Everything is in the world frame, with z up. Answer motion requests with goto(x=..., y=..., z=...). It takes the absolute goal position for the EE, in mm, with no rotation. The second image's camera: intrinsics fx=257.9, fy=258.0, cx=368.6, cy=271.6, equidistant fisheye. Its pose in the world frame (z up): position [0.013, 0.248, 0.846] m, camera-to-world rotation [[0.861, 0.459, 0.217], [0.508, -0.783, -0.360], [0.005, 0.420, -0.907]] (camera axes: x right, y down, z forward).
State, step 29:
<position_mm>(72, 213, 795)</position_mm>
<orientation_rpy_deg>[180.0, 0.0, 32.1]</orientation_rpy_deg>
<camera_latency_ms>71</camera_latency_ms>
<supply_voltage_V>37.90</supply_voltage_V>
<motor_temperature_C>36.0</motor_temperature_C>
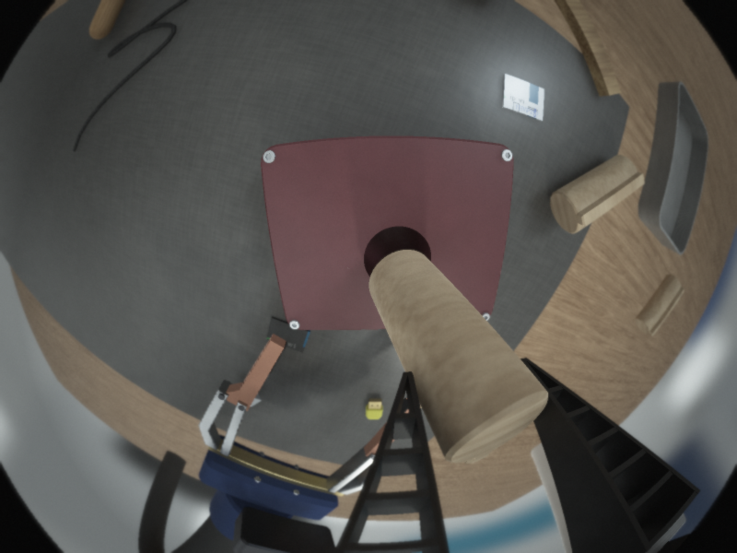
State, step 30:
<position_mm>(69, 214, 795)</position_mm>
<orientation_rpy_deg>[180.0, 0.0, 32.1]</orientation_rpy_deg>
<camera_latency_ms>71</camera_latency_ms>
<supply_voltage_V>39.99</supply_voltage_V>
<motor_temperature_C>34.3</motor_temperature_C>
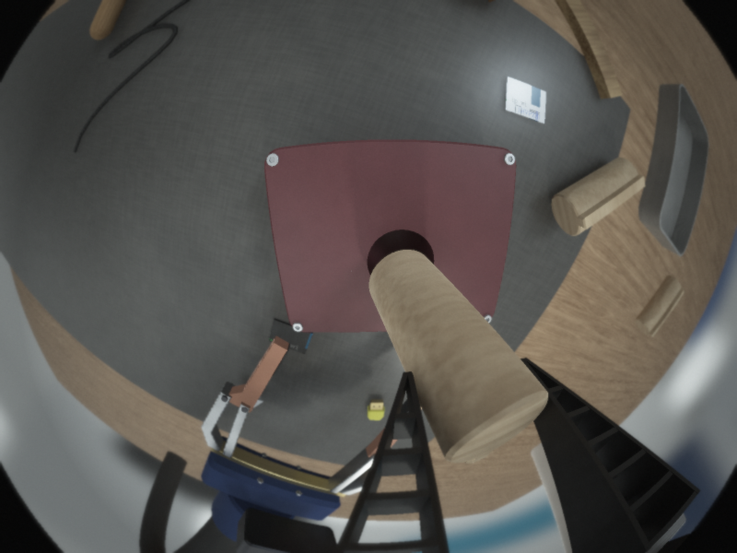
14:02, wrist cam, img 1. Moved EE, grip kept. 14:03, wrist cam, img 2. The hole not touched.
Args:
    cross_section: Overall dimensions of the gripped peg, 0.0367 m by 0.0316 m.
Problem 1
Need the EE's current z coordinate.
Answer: 795 mm
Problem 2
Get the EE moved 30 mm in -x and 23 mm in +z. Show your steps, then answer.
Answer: Now at (69, 214, 795)
Move by (-30, 0, 23)
x: 69 - 30 = 39
y: 214 + 0 = 214
z: 795 + 23 = 818
So: goto(x=39, y=214, z=818)
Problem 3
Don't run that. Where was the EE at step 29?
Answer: (72, 213, 795)
